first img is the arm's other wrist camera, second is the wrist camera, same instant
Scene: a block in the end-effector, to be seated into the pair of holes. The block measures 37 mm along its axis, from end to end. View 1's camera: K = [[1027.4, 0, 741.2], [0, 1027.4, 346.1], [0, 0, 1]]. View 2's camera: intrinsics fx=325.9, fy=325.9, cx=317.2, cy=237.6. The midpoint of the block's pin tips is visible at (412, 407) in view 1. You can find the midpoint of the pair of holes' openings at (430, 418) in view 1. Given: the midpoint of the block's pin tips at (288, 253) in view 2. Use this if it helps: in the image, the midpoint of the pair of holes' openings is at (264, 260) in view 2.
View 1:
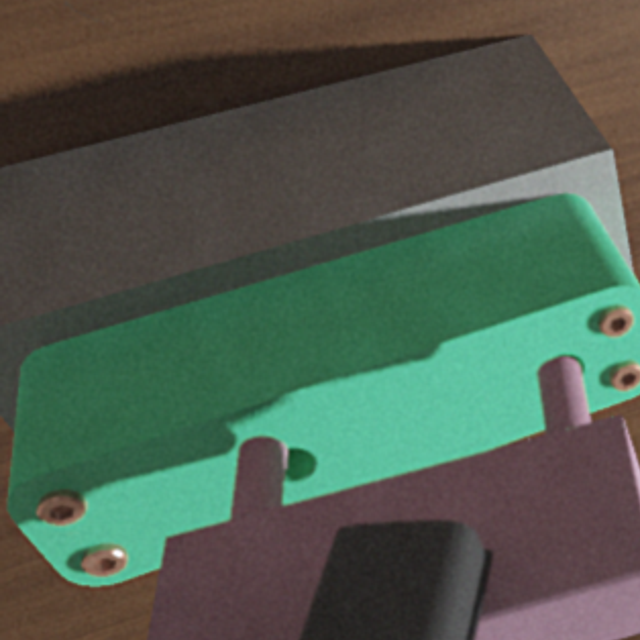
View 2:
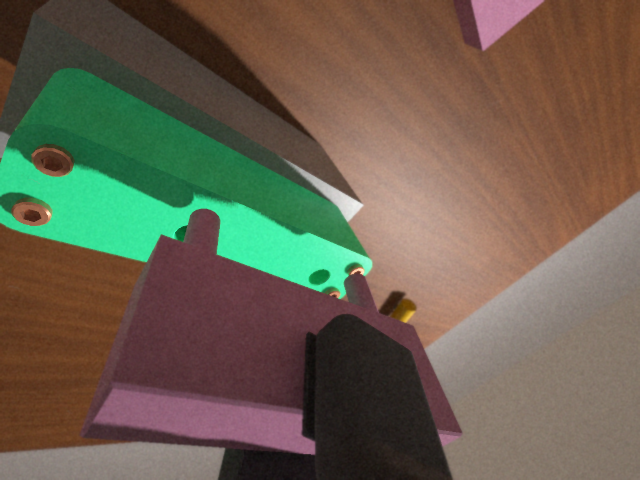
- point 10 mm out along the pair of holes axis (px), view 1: (446, 467)
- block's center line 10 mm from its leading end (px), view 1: (414, 467)
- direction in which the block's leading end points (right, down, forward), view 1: [-0.24, -0.69, 0.69]
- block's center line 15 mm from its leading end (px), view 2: (296, 306)
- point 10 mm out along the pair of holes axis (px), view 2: (273, 291)
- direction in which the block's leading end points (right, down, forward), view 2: [-0.16, -0.63, 0.76]
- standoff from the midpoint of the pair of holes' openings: 6.7 mm
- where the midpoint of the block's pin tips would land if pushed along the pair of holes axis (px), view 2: (281, 233)
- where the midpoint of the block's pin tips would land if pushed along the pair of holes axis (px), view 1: (402, 375)
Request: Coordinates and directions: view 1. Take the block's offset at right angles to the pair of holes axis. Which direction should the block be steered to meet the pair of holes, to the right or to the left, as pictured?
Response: It should be steered to the right.
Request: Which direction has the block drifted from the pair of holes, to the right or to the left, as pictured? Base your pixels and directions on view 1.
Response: It has drifted to the left.
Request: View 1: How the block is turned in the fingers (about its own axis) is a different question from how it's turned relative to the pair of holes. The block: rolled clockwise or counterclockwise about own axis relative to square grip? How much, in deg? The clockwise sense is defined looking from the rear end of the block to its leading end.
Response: 4 deg counterclockwise
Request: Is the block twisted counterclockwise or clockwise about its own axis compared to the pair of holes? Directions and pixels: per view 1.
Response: counterclockwise
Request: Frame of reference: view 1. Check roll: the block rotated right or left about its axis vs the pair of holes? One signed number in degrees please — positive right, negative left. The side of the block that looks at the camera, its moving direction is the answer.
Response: -4
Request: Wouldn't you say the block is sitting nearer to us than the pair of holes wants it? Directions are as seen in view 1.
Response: Yes
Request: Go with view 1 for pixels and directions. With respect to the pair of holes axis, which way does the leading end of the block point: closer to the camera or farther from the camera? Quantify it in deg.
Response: 3 deg closer
